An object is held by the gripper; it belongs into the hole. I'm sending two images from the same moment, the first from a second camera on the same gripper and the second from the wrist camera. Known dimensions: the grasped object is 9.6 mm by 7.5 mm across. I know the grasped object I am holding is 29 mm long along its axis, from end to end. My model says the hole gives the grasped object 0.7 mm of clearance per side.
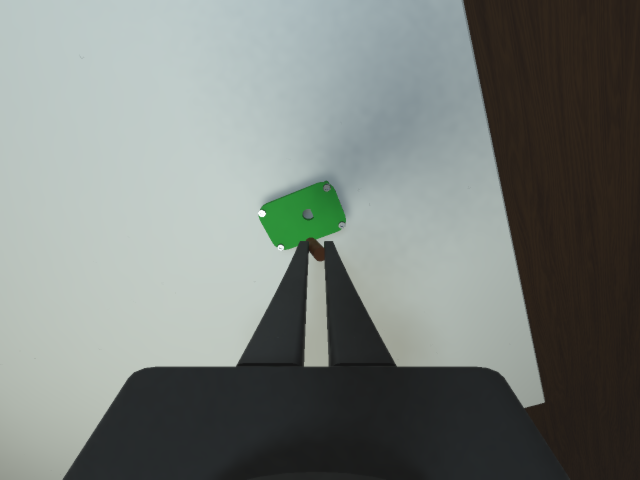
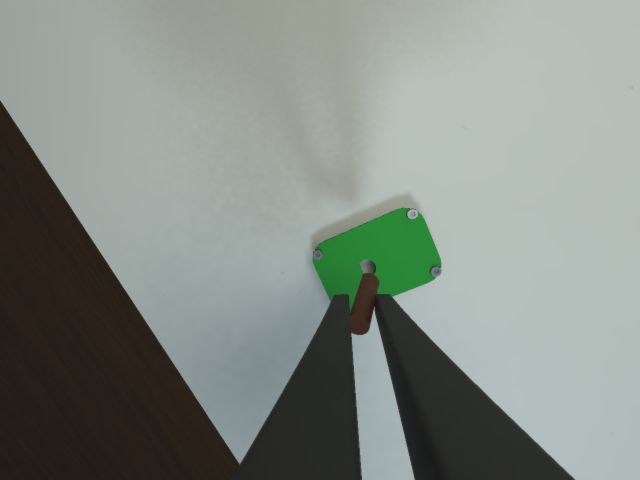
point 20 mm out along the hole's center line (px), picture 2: [369, 278]
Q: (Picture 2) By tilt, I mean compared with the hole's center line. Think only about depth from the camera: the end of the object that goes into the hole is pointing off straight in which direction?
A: Toward the camera
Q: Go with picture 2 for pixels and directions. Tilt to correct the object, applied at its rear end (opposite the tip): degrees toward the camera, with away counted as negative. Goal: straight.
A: 12°
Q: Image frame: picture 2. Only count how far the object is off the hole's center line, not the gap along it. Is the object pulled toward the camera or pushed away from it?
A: pulled
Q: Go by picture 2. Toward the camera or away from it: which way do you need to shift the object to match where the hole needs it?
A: Away
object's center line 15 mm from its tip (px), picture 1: [315, 248]
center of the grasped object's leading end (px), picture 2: [368, 281]
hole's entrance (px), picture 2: [367, 268]
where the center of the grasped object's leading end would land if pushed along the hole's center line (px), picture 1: [311, 220]
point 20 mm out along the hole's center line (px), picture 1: [308, 224]
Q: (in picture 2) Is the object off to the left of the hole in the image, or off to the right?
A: It's off to the left.
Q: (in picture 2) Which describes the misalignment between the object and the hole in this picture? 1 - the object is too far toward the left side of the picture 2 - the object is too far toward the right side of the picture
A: 1
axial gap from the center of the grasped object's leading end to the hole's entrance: 41 mm
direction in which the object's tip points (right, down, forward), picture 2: [0.31, -0.42, 0.85]
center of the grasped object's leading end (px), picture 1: [310, 243]
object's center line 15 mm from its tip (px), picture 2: [363, 301]
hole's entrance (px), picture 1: [308, 214]
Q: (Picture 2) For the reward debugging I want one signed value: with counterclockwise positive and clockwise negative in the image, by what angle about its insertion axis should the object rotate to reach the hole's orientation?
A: 22°
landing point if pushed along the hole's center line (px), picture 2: [362, 260]
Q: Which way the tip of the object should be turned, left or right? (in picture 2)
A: It should be turned to the left.
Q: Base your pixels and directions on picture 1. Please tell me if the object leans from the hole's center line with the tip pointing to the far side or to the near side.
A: far side
